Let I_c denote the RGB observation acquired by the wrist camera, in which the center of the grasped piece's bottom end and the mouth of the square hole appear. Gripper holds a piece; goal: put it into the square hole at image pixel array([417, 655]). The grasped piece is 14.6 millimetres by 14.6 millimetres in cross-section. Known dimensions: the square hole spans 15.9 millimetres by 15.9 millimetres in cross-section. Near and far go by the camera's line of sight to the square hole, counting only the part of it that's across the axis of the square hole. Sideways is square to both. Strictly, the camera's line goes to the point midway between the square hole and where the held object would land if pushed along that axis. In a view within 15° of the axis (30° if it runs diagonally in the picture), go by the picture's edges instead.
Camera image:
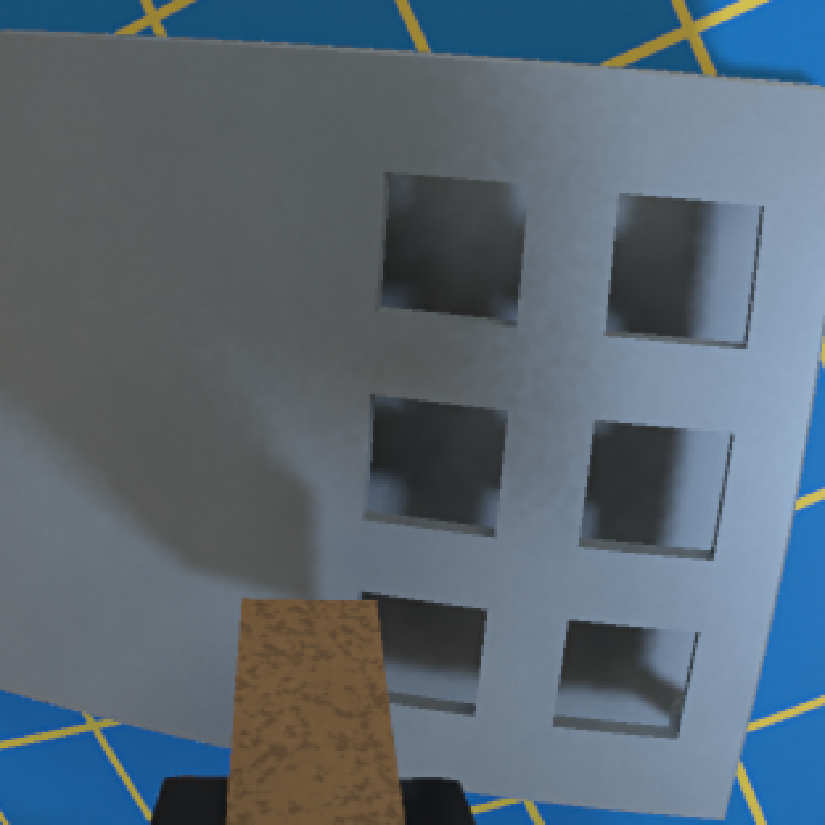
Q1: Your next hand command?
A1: Swing the piece's rear end 17° left, pivoting on its leading end. Shift the piece 11.8 mm right and 3.4 mm away from the camera. Then push it straight in.

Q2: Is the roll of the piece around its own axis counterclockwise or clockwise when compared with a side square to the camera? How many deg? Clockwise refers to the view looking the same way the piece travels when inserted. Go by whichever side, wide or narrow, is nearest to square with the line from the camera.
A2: clockwise, 2°

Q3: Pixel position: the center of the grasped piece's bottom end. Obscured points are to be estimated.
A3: (307, 652)

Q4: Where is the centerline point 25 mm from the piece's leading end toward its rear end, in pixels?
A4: (312, 805)

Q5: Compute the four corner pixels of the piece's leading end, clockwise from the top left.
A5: (241, 598), (376, 600), (370, 703), (242, 701)

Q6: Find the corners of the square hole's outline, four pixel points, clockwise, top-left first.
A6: (357, 590), (487, 609), (474, 716), (351, 696)

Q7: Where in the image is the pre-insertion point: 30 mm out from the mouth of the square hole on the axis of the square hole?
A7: (363, 799)

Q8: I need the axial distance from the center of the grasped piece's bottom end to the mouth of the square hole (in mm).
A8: 14.2 mm

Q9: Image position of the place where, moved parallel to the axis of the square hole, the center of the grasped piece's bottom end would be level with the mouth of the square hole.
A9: (338, 596)

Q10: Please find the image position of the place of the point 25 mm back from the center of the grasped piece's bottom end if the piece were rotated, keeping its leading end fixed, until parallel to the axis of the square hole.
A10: (235, 781)

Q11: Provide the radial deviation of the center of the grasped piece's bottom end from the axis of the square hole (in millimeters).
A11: 12.3 mm
